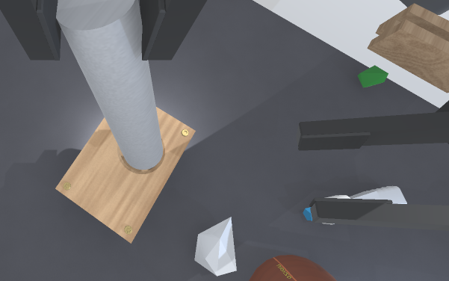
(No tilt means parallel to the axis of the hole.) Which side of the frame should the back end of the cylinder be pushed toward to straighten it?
Right
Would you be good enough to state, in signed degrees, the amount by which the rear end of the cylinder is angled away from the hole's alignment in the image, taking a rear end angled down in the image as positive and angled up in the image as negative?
-12.5°
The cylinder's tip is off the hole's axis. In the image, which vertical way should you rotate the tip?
Up
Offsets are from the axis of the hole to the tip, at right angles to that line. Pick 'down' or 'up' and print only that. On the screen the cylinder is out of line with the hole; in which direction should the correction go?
up
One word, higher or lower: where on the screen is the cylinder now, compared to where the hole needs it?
lower
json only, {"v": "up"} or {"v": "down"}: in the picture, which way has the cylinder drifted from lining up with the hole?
{"v": "down"}
